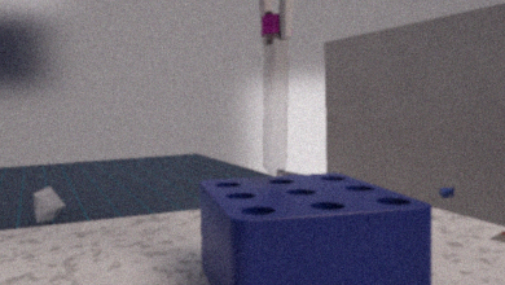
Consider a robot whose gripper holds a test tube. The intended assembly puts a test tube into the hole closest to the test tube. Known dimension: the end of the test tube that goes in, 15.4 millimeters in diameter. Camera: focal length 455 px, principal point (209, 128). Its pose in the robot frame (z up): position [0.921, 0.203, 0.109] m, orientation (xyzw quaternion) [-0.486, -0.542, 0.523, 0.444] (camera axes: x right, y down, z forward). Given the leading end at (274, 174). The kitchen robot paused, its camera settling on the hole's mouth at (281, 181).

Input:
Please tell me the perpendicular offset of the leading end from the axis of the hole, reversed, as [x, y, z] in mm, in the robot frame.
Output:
[0.2, 4.1, 0.0]
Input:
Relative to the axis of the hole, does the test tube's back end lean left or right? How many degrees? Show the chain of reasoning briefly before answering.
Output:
Leading end at (274, 174)
50 mm back along its center line: (275, 95)
If it were straight, that would be at (273, 95)
The difference has a component of 2.5 px right
At about 1.59 px/mm, that's 2.5 / 1.59 = 1.6 mm
Its back end leans asin(1.6 / 50) = 2° that way, so its leading end points left
Answer: Right, 2°
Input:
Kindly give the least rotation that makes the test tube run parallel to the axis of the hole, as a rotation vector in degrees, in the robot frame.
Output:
[2, 3, 0]
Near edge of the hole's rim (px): (281, 183)
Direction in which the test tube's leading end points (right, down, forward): [-0.01, 1.00, 0.01]
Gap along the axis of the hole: 4.7 mm
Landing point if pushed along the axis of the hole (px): (274, 181)
